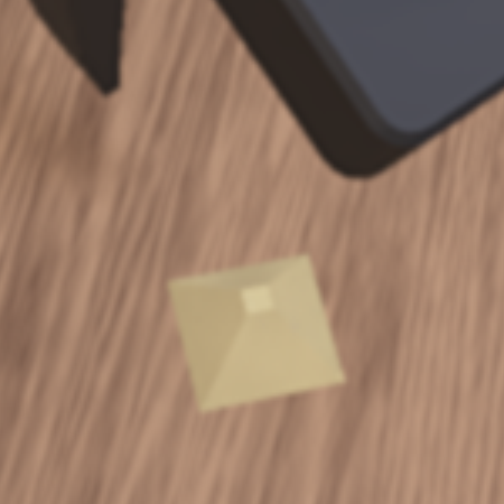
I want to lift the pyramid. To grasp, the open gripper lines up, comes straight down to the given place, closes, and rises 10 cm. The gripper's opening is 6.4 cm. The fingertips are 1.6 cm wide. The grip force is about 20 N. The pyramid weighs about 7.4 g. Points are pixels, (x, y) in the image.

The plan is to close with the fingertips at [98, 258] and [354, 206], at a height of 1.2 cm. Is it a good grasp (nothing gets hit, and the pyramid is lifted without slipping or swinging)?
No
